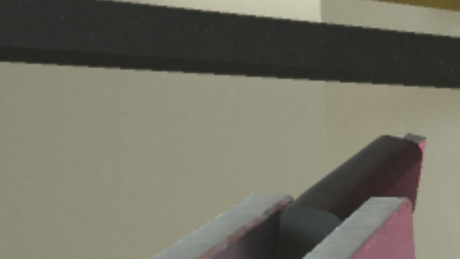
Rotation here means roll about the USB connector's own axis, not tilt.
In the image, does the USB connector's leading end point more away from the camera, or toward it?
Away

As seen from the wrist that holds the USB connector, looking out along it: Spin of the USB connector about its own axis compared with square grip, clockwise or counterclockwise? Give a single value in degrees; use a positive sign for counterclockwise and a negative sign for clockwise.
-12

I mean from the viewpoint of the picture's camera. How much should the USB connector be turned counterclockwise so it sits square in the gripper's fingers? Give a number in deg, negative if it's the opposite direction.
12

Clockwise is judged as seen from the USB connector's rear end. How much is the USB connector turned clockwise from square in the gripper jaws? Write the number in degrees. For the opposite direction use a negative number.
12

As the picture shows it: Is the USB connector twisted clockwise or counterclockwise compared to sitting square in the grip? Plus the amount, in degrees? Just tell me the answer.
Clockwise, 12 degrees
